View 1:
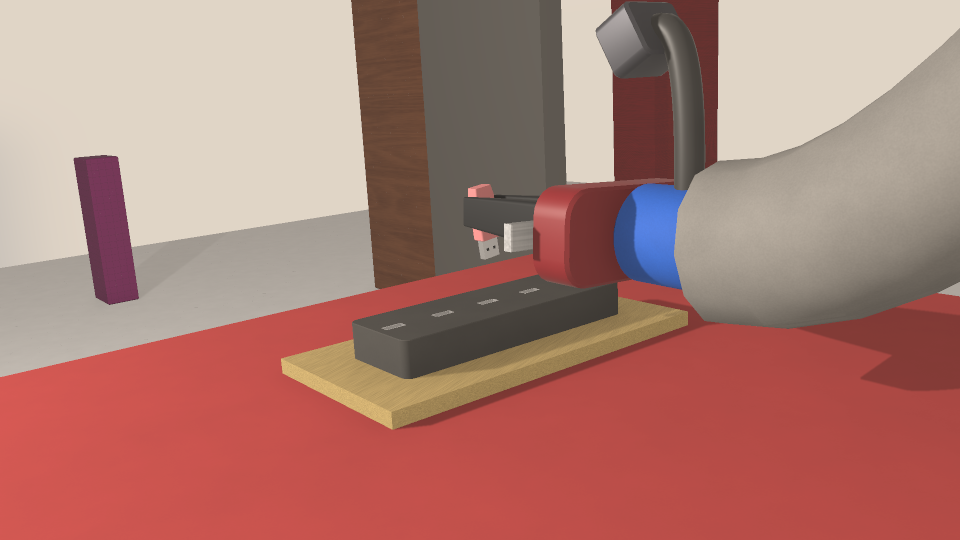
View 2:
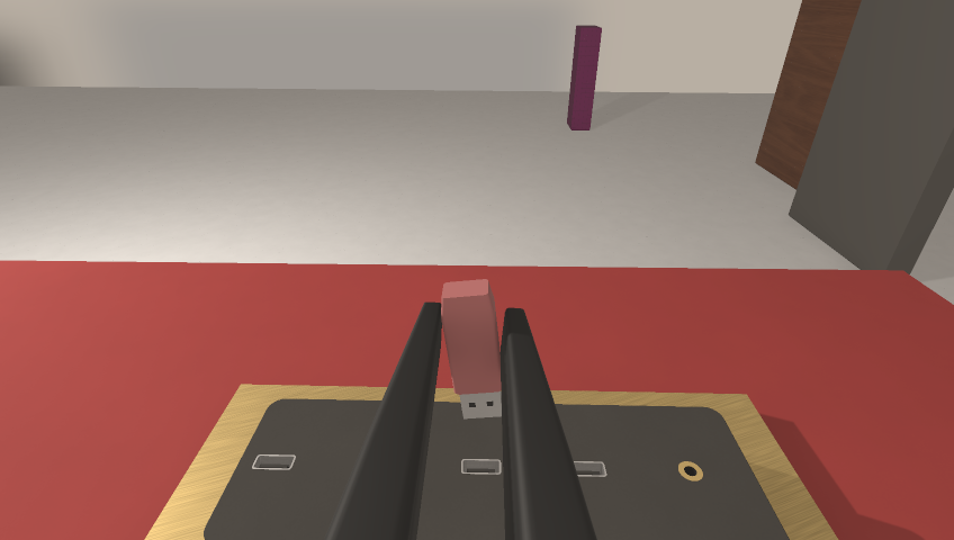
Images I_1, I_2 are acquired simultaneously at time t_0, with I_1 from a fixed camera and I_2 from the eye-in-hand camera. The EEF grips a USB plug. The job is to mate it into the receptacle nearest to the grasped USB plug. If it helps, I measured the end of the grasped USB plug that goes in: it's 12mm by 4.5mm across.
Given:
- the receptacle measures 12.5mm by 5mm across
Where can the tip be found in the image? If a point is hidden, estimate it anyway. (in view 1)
(490, 256)

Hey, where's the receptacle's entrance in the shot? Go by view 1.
(487, 301)

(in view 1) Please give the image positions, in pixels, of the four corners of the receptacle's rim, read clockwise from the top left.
(477, 303), (492, 299), (497, 300), (482, 304)

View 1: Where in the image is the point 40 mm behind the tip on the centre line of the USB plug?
(480, 193)

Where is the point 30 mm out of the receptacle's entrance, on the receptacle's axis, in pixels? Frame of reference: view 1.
(485, 255)

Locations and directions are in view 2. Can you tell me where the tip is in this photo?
(483, 412)

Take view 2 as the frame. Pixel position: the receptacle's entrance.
(481, 466)

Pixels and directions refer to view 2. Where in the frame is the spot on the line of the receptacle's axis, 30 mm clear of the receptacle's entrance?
(482, 401)

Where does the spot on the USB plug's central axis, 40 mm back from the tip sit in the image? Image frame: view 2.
(467, 303)

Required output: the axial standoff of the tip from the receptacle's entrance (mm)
29.5 mm

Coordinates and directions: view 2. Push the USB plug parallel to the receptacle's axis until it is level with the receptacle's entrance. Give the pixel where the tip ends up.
(482, 476)

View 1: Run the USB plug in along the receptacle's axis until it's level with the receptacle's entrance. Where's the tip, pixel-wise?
(492, 302)

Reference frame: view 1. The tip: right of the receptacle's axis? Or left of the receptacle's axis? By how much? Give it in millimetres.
Right, 2.9 mm

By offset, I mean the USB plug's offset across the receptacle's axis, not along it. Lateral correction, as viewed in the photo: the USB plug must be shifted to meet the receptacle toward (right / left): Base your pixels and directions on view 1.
Left

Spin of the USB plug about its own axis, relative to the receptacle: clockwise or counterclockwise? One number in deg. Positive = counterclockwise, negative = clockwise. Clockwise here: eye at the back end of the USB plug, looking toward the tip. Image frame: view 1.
0

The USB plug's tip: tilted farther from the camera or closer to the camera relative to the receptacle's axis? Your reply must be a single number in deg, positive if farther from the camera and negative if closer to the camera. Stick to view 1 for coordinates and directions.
4

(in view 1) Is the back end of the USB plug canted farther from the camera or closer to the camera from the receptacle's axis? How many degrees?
Closer, 4 deg

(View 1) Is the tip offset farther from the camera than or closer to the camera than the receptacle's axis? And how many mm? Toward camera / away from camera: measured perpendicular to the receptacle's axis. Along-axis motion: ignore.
Closer, 2.9 mm
